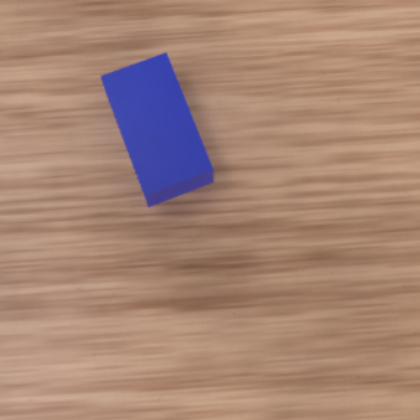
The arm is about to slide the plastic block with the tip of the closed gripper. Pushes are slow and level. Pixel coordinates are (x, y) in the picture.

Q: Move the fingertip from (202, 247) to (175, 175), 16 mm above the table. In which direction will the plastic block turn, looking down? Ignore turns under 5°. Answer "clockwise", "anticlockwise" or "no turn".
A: no turn

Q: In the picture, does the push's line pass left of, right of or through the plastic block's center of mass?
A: Through it

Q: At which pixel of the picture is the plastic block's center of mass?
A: (157, 129)

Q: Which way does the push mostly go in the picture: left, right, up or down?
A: up
